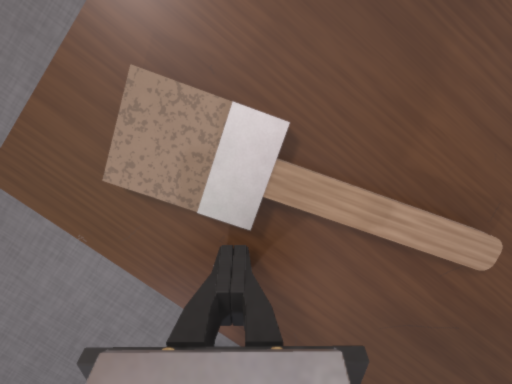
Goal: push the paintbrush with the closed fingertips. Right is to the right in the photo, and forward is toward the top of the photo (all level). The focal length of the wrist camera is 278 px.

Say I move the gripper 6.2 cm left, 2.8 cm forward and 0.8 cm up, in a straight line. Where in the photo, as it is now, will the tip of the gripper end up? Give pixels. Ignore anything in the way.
(98, 213)

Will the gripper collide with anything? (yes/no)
no
